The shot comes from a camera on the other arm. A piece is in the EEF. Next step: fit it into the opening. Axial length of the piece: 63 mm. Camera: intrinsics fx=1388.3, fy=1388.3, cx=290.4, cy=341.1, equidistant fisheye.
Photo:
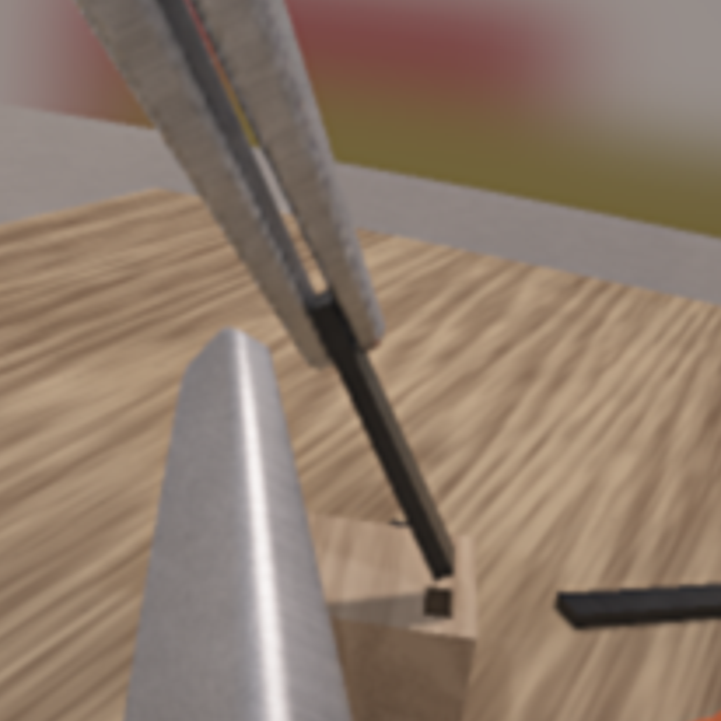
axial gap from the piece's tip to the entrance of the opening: 8 mm

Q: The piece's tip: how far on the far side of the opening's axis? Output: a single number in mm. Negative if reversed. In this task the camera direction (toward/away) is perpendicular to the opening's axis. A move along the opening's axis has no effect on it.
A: +1
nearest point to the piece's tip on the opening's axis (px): [444, 566]
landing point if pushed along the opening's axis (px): [438, 600]
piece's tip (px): [444, 565]
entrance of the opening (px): [438, 602]

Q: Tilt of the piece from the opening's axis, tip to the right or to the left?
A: right
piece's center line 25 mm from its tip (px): [398, 462]
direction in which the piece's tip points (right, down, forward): [0.41, 0.88, 0.22]
